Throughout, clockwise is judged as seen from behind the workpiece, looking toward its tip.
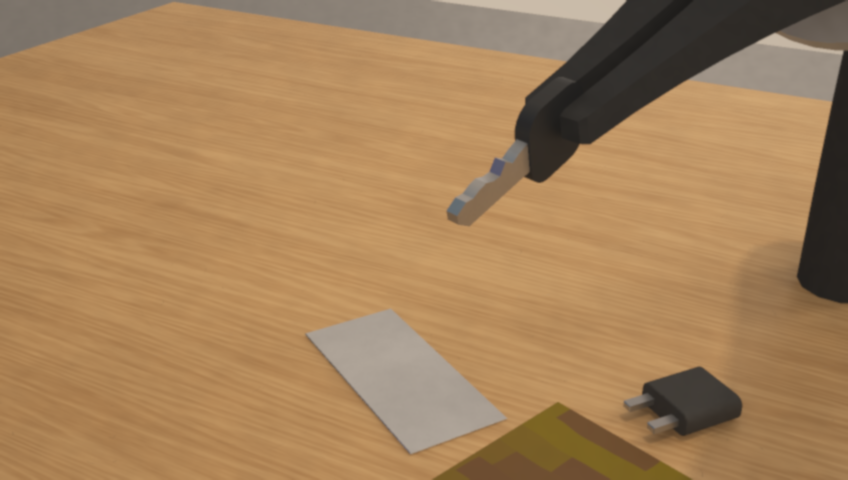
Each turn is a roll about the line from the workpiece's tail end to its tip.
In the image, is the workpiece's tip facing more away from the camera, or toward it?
toward
